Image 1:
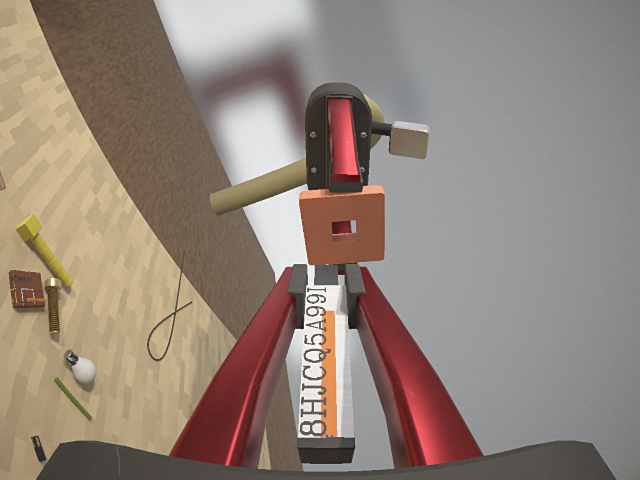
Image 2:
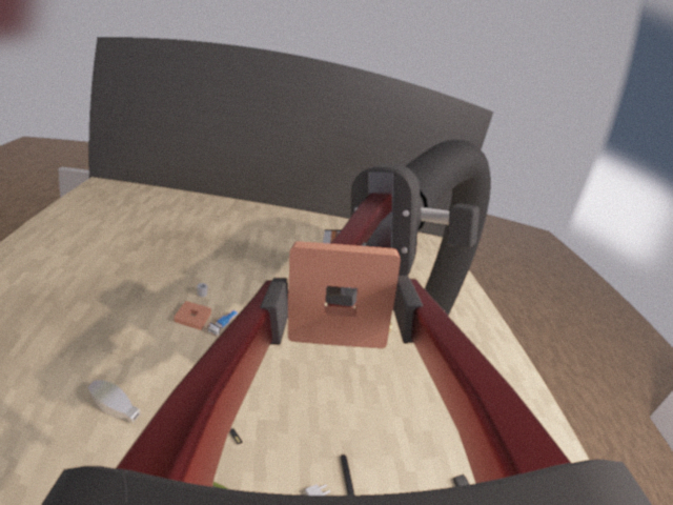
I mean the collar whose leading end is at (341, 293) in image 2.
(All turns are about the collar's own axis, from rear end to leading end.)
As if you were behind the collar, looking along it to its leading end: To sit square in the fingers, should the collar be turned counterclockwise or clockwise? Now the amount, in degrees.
5° counterclockwise
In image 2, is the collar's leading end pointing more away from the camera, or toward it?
Away
